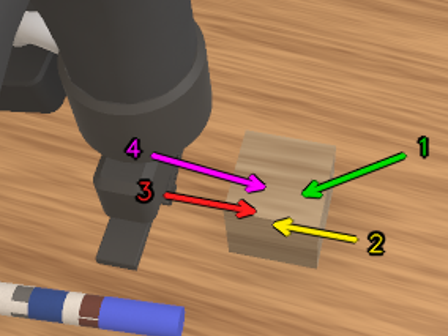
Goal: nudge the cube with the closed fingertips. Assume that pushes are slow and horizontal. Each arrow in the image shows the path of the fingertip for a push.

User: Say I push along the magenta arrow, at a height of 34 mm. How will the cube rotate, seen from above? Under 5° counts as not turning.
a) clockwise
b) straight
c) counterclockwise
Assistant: b
